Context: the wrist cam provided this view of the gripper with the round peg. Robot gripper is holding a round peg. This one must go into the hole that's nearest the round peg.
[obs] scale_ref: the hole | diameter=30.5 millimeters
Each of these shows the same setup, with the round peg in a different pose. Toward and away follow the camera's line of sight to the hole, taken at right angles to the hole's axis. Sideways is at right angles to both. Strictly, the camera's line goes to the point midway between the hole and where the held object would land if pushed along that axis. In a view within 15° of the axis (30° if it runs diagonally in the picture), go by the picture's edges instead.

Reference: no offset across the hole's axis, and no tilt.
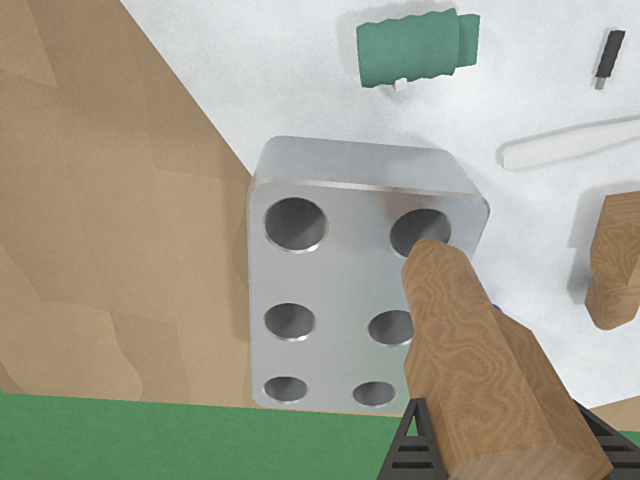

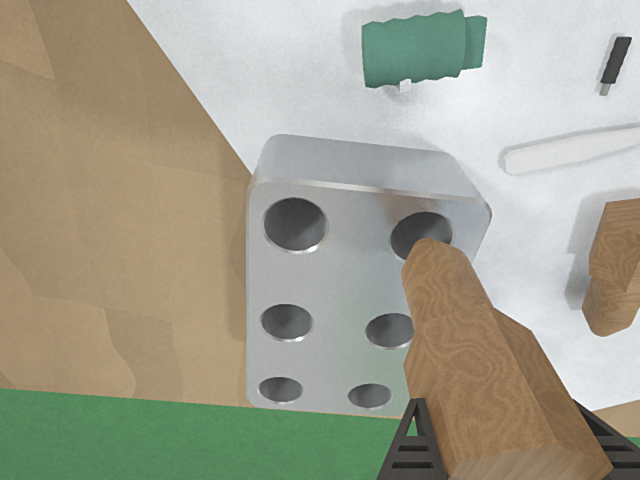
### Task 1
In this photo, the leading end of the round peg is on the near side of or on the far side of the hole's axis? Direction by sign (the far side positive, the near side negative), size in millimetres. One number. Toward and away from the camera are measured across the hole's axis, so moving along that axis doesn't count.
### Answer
0
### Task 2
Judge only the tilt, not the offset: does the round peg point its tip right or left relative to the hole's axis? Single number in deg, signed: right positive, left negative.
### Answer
-0.3
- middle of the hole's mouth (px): (421, 239)
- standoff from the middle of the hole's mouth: 8 mm

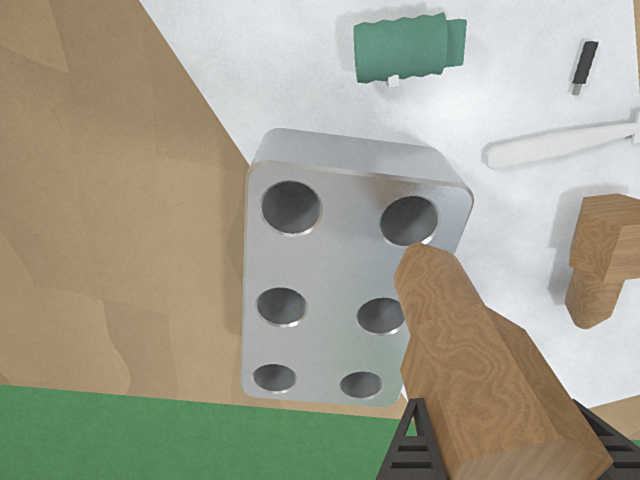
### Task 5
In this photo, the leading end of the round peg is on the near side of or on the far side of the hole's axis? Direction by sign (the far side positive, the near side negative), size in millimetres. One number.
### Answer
3
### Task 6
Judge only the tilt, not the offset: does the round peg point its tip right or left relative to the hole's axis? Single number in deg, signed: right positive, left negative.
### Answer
-2.0
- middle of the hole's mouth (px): (409, 223)
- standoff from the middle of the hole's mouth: 23 mm

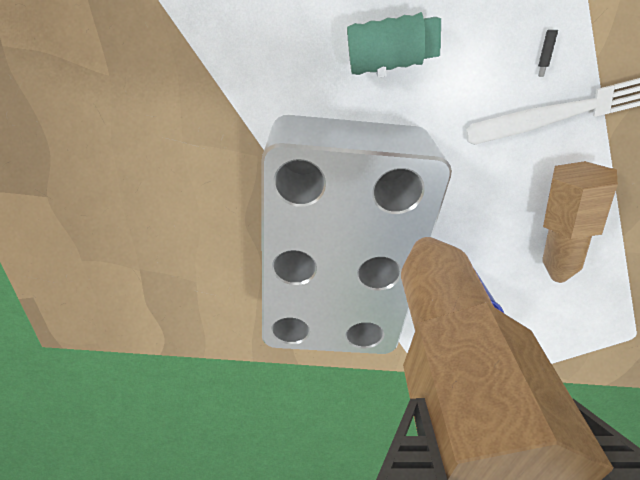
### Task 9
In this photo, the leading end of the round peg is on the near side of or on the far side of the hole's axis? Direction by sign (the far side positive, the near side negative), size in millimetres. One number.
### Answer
-5
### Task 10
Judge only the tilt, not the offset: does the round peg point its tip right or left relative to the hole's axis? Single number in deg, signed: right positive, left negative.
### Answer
0.0
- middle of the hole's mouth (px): (398, 191)
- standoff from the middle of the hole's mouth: 67 mm
